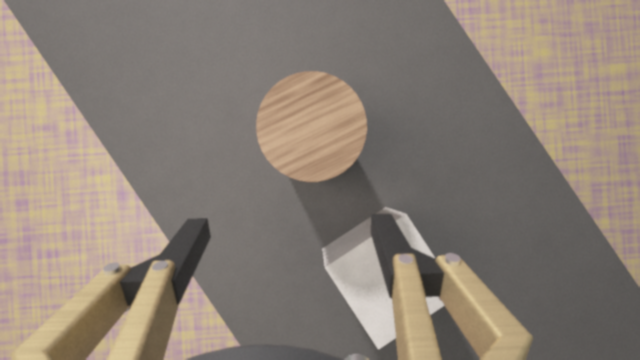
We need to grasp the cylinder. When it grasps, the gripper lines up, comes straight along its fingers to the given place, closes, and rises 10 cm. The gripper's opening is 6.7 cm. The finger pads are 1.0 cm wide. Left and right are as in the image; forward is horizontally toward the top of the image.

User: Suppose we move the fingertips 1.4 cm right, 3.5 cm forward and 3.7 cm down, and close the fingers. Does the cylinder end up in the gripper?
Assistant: Yes.

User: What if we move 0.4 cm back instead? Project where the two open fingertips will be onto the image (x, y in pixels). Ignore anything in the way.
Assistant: [208, 237] and [370, 232]

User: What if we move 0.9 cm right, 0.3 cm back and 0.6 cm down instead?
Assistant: [233, 232] and [388, 228]

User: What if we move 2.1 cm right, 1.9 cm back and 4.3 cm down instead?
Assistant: [273, 252] and [396, 248]

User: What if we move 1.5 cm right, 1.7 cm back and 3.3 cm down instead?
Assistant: [258, 253] and [388, 249]
